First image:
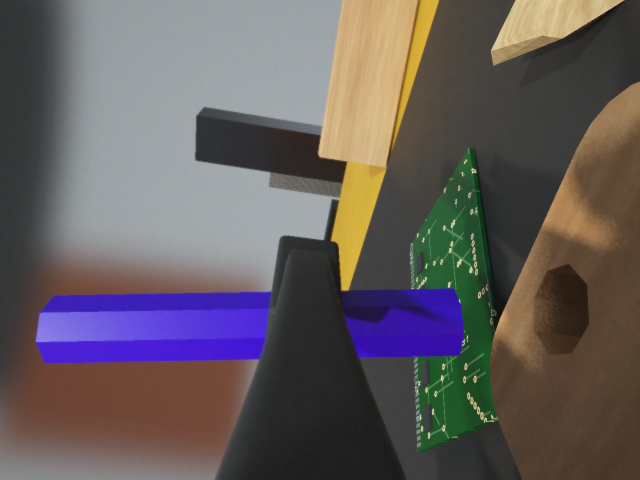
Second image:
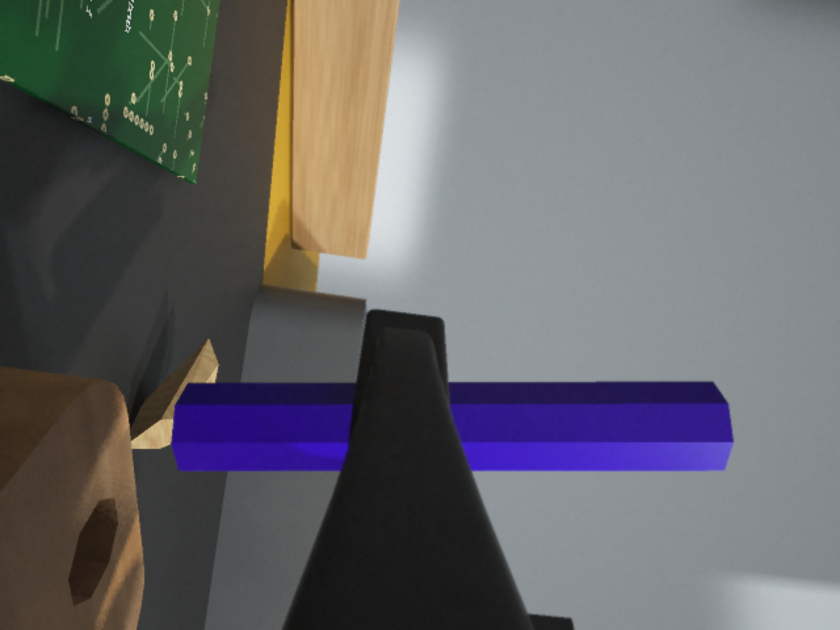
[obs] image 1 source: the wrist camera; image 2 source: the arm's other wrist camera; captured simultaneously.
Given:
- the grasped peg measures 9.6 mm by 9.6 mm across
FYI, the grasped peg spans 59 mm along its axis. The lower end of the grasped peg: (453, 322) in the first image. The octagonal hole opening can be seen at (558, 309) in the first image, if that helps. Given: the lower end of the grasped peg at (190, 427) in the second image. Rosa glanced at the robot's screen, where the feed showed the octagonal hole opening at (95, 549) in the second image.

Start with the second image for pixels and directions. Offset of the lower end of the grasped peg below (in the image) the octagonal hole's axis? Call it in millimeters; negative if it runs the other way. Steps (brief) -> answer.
Tip at (190, 427), octagonal hole at (95, 549)
Gap along the axis ≈ 7.6 mm
Pushed straight in, it lands at (122, 418)
Its miss has a component of 134.0 px up in the image
Scale that way ≈ 9.58 px/mm
Offset = 134.0 / 9.58 = 14.0 mm
=> -14.0
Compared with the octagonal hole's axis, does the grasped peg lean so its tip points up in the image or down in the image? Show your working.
Tip at (190, 427)
50 mm back along its center line: (630, 426)
If it were straight, that would be at (610, 479)
The difference has a component of 46.5 px up in the image
At about 8.68 px/mm, that's 46.5 / 8.68 = 5.4 mm
Its back end leans asin(5.4 / 50) = 6° that way, so its tip points down in the image
=> down
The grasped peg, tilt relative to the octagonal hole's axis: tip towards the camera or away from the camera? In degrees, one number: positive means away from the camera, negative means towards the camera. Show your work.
If it were straight, the grasped peg would be seen about 76° from end-on
It's seen about 68° from end-on
Its back end leans 76 - 68 = 8° towards the camera, so its tip points away from the camera
=> +8
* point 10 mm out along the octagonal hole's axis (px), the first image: (480, 299)
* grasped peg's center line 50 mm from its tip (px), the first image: (117, 328)
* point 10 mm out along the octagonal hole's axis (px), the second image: (188, 559)
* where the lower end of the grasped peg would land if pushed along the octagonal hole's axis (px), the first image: (501, 328)
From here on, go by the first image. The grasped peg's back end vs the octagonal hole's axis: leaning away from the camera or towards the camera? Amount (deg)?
away, 5 deg
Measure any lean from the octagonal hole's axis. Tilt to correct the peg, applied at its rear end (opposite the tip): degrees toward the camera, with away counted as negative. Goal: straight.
5°
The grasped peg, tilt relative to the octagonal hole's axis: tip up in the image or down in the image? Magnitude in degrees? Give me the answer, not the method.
up, 9 deg
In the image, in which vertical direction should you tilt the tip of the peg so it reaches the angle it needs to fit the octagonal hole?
Down
